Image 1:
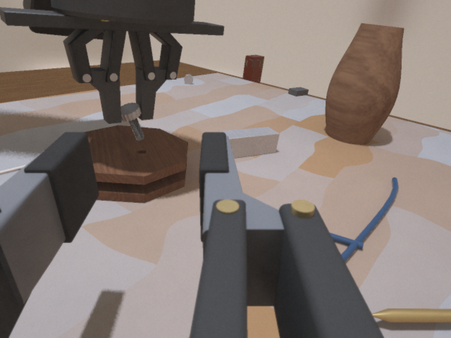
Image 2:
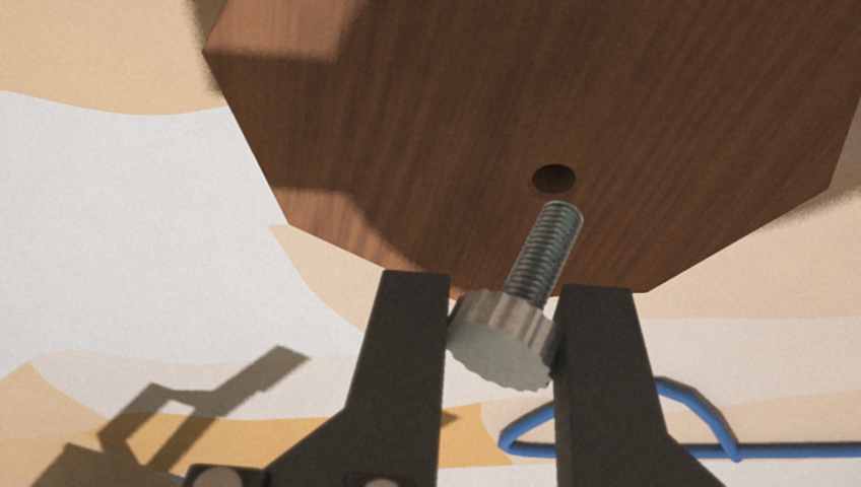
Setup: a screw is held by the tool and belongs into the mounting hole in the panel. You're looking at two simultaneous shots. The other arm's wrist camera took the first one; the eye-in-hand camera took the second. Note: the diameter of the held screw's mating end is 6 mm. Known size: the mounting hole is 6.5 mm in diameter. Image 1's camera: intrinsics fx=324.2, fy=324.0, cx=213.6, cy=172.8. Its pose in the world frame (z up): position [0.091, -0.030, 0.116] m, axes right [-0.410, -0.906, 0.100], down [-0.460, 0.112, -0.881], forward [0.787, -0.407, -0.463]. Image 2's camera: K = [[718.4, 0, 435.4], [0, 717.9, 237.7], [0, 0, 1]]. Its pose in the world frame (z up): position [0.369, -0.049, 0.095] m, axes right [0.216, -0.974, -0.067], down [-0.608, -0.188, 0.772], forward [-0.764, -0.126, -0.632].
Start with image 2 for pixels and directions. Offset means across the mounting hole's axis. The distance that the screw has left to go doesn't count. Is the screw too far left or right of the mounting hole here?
right
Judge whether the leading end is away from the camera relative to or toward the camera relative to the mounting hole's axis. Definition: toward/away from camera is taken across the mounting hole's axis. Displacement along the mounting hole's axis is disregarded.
toward
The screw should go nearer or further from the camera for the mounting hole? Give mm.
Further, 2.7 mm.
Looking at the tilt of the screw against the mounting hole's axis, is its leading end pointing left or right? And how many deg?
right, 22 degrees
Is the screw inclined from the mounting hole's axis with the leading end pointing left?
no
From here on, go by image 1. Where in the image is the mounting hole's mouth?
(141, 151)
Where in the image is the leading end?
(140, 138)
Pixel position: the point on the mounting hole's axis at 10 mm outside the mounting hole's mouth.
(141, 137)
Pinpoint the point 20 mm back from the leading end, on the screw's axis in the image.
(130, 113)
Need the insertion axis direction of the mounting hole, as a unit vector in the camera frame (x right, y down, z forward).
[-0.10, 0.88, 0.46]
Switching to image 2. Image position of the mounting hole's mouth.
(554, 182)
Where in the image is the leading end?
(563, 214)
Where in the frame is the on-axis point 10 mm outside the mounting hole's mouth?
(556, 234)
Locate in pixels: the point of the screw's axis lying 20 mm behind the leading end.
(507, 330)
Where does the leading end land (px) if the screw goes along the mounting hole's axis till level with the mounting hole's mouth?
(560, 169)
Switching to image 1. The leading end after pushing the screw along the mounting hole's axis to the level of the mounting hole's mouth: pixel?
(140, 149)
